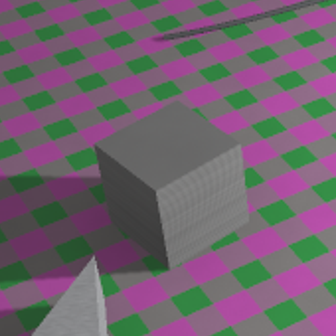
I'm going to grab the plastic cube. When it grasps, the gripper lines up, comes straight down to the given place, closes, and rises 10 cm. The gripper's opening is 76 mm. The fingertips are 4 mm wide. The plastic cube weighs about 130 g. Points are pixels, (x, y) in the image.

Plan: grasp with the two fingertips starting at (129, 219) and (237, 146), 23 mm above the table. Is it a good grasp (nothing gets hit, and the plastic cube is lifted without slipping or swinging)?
Yes.
